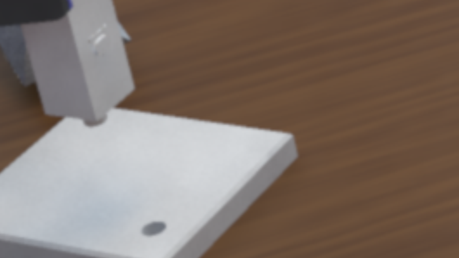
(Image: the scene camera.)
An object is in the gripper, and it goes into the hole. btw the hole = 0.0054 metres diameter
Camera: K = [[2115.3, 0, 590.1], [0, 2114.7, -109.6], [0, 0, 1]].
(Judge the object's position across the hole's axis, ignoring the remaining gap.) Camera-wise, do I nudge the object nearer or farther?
nearer
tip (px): [95, 120]
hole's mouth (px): [153, 228]
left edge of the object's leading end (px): [83, 124]
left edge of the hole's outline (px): [141, 232]
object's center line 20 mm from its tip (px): [73, 38]
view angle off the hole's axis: 58°
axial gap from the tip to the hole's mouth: 23.6 mm
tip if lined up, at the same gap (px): [129, 134]
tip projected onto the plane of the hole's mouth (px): [120, 214]
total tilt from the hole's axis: 0°
